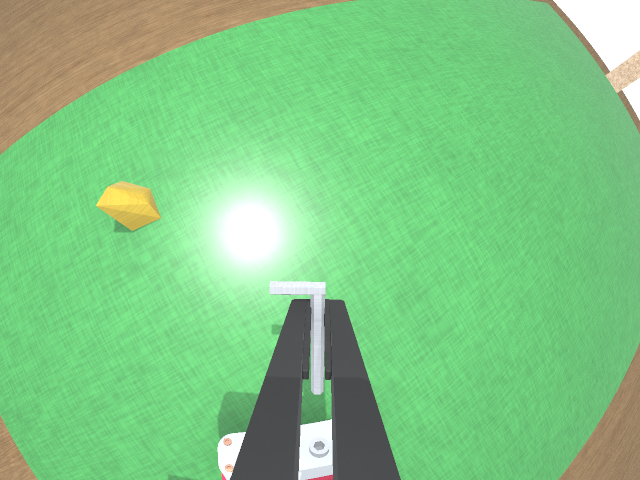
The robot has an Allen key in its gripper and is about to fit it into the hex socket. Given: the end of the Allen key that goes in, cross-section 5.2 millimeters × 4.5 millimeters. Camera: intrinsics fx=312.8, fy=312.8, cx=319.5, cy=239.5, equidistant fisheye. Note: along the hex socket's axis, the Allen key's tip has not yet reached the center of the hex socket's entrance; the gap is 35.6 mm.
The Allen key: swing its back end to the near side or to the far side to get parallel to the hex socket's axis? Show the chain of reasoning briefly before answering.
Tip at [317, 391]
50 mm back along its center line: [317, 285]
If it were straight, that would be at [318, 299]
The difference has a component of 16.6 px to the far side
At about 1.69 px/mm, that's 16.6 / 1.69 = 9.8 mm
Its back end leans asin(9.8 / 50) = 11° that way, so its tip points to the near side
=> Near side
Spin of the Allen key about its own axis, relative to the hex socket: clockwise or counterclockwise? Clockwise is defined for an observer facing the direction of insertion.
Clockwise
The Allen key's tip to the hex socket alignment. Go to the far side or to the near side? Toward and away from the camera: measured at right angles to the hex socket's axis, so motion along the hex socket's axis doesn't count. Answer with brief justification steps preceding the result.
Tip at [317, 391], hex socket at [319, 445]
Gap along the axis ≈ 35.6 mm
Pushed straight in, it lands at [316, 430]
Its miss has a component of 14.7 px to the far side
Scale that way ≈ 1.66 px/mm
Offset = 14.7 / 1.66 = 8.9 mm
=> Near side
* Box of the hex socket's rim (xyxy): [313, 441, 324, 450]
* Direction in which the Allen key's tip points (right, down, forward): [-0.01, 0.97, 0.25]
